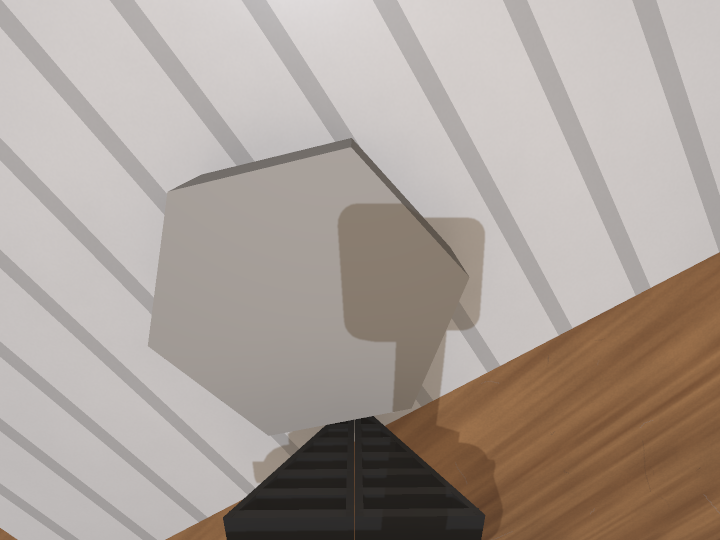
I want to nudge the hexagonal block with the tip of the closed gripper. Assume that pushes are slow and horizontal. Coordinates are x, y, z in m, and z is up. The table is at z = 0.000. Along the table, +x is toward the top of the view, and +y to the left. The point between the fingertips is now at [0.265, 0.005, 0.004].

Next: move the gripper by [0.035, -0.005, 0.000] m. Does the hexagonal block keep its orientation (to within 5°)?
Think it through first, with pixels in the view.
The push goes from [354, 427] to [369, 339].
In the view, it goes mostly up.
The center of mass is at [308, 293]. Projected to the push's height, it's at [310, 283].
The push's line passes right of the center of mass.
Pushing up, right of the center of mass, turns it counterclockwise.
Answer: No.

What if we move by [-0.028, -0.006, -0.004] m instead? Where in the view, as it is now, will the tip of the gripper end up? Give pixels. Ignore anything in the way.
[371, 477]

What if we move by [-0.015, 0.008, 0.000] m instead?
[331, 459]

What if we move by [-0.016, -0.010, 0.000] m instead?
[383, 461]
